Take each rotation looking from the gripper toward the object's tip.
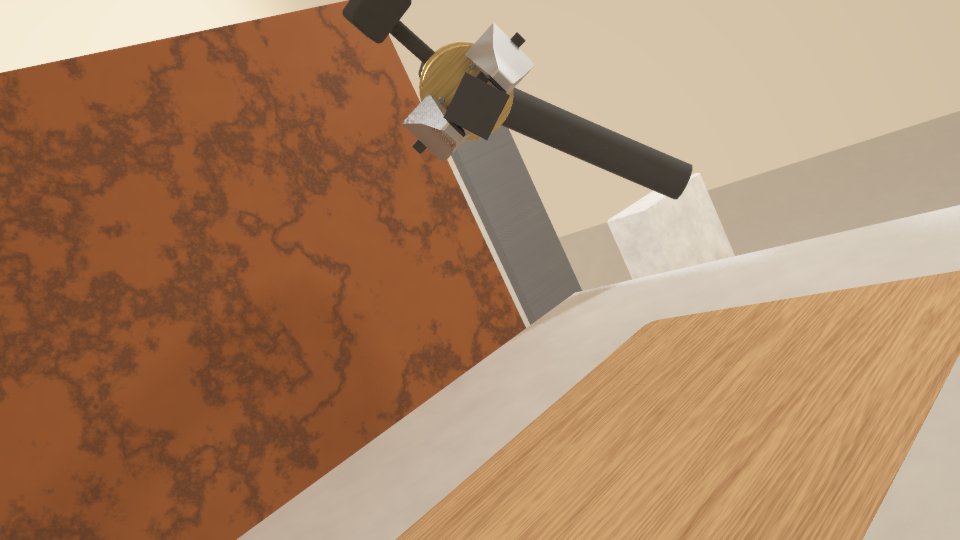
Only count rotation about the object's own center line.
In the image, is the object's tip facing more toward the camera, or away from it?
Toward

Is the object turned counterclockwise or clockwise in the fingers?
Clockwise

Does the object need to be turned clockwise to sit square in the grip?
No
